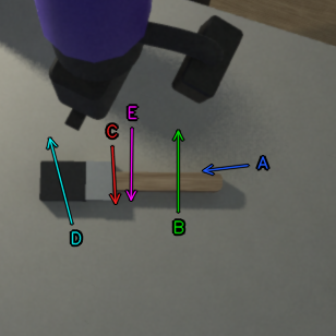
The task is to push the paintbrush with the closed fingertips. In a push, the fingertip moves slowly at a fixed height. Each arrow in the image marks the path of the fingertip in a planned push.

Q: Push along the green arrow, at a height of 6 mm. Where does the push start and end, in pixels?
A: From (178, 211) to (178, 131)

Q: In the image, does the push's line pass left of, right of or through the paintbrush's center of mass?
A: Right of it

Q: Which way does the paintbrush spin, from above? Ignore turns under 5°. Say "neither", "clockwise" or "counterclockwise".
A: counterclockwise
